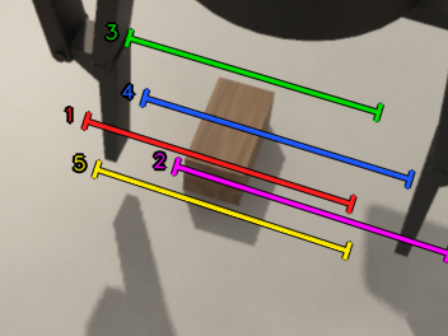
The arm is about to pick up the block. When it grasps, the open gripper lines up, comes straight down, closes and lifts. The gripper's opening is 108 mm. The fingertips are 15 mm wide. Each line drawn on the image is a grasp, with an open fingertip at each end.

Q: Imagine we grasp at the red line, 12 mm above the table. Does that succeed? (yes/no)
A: yes
